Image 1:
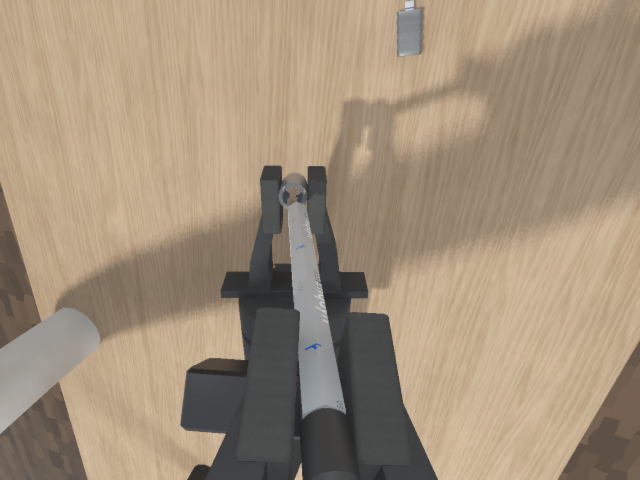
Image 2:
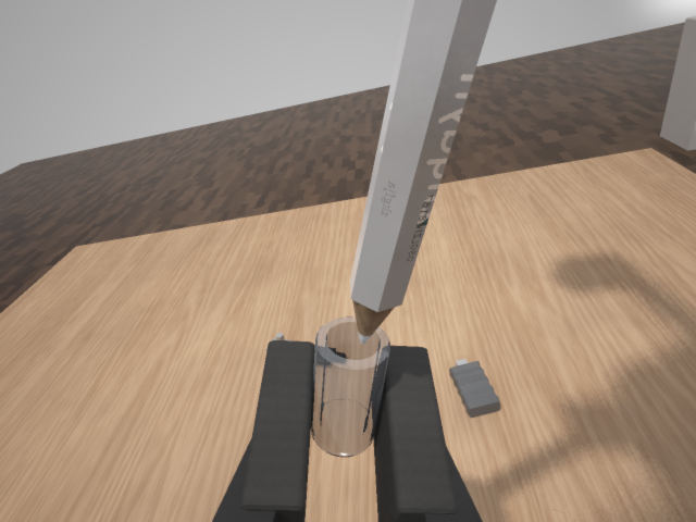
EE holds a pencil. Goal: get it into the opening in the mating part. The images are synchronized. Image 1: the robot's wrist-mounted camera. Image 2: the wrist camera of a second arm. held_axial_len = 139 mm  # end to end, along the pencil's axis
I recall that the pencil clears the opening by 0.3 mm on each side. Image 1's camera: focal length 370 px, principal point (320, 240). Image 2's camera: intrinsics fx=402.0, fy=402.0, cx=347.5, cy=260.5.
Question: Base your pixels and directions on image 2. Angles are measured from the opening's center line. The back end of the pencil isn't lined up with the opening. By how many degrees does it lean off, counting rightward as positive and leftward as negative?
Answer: +5°
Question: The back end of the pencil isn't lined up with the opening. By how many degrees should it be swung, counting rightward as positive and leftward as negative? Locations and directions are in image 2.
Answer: -5°
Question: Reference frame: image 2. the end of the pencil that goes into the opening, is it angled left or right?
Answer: left
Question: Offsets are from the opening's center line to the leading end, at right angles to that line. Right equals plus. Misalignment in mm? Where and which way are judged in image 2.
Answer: 1.8 mm
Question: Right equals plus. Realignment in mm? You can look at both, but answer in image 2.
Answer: -1.8 mm
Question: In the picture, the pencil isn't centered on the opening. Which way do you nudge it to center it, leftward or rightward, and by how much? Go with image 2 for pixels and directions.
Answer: Leftward, 1.8 mm
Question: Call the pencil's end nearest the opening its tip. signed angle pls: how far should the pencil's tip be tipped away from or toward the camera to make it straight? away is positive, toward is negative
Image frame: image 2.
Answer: -3°
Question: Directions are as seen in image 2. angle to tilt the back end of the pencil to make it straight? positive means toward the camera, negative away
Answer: -3°
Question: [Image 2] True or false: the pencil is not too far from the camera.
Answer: True
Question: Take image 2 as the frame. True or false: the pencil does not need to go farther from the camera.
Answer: False
